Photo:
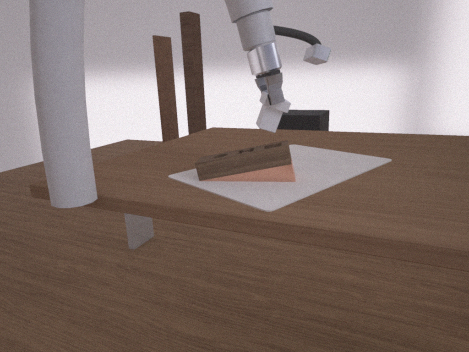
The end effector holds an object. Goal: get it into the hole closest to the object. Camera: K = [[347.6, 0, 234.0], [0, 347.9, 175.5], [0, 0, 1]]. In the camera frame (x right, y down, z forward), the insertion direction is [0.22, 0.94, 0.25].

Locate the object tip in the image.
(265, 128)
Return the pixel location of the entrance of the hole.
(272, 145)
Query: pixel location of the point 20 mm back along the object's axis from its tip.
(268, 118)
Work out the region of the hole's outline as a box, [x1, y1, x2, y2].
[263, 142, 281, 149]
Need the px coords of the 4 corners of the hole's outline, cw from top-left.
(264, 145), (281, 142), (280, 145), (263, 149)
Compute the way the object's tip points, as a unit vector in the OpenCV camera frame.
[-0.31, 0.89, 0.33]
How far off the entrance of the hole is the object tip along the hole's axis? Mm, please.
32.6 mm
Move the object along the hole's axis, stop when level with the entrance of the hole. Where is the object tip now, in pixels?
(268, 145)
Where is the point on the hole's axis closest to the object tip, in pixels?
(268, 128)
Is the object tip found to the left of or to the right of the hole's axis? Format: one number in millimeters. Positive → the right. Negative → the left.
-6.6
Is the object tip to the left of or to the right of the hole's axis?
Left
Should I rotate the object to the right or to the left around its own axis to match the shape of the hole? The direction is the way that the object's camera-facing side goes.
Left
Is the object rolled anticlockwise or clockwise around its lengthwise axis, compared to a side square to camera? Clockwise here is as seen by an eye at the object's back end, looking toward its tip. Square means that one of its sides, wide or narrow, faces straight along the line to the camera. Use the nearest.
Anticlockwise
